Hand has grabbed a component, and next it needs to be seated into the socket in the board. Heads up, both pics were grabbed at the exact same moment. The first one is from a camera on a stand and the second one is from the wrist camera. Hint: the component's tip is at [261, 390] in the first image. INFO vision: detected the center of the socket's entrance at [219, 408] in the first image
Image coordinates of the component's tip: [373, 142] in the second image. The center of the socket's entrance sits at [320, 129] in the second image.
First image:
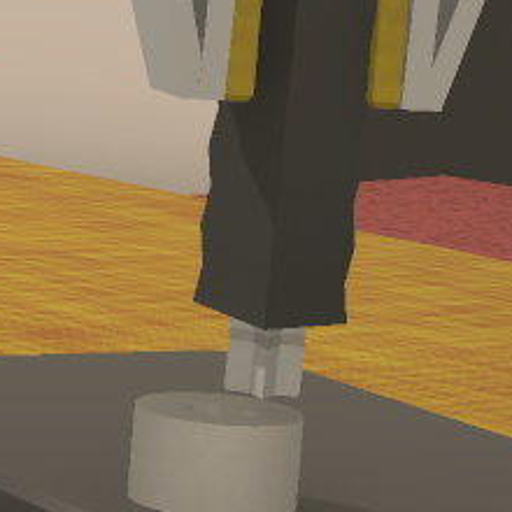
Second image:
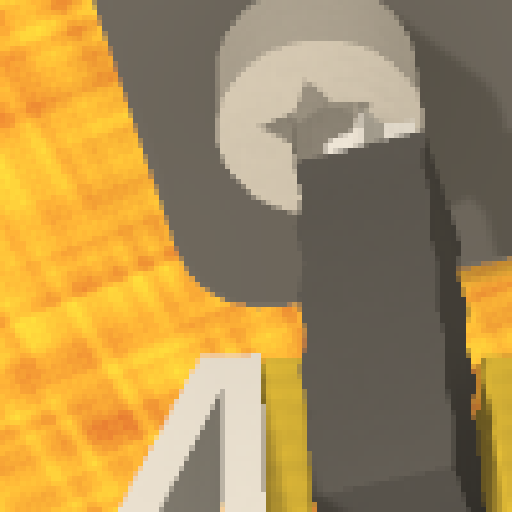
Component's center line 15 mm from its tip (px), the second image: [385, 306]
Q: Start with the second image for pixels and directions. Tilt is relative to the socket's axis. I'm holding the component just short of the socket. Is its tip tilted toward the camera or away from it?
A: Toward the camera.
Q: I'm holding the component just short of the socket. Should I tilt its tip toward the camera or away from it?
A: Away from the camera.
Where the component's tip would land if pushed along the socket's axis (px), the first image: [259, 409]
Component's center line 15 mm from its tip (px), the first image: [281, 191]
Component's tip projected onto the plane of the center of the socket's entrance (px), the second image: [372, 129]
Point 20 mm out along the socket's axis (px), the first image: [242, 139]
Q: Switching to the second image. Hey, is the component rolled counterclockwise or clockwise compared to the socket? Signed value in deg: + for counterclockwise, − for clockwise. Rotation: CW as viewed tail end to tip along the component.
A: +3
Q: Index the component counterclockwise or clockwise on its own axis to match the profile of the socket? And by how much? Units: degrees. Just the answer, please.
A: 3° clockwise
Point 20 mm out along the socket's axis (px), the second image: [334, 329]
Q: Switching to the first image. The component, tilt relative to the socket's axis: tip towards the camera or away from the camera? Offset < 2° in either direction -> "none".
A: Away
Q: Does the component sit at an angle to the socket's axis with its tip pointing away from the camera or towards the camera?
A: Away
